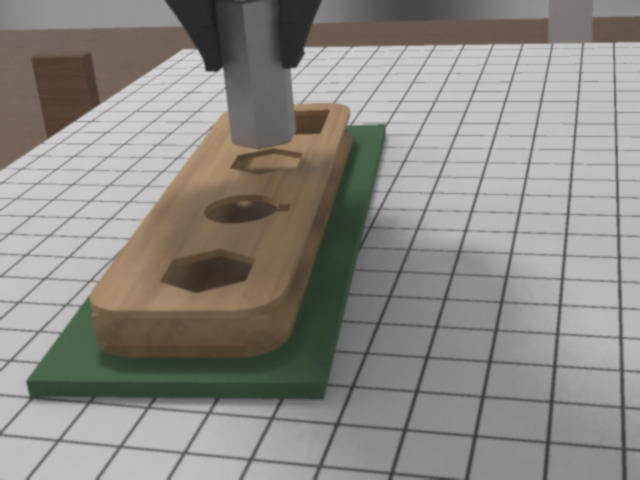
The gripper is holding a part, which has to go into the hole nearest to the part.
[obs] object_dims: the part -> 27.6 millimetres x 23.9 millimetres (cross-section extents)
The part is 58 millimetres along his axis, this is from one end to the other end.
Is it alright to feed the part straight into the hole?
Yes. It's lined up and straight, so guide it straight in.
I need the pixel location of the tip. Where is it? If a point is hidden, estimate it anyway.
[264, 138]
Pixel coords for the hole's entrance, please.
[266, 160]
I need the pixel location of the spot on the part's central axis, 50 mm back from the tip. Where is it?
[251, 14]
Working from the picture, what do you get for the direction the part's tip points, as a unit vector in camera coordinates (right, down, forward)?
[0.07, 0.91, 0.41]
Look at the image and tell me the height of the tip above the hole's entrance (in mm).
9.1 mm
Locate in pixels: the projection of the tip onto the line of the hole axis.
[264, 139]
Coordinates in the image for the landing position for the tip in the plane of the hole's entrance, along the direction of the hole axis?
[266, 160]
